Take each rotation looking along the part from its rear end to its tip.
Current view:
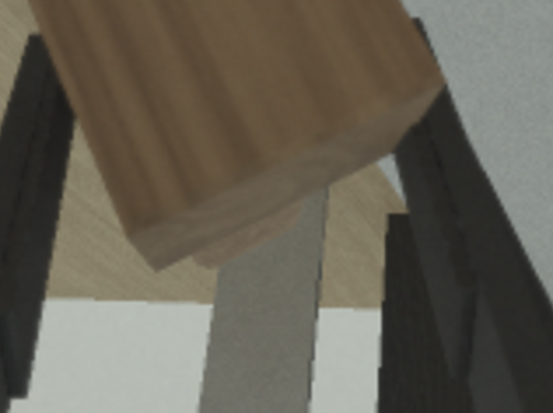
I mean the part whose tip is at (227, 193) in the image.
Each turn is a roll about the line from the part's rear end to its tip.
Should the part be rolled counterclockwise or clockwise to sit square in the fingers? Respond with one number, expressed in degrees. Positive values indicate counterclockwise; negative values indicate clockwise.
-23
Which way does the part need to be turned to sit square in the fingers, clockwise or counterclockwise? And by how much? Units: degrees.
clockwise, 23 deg
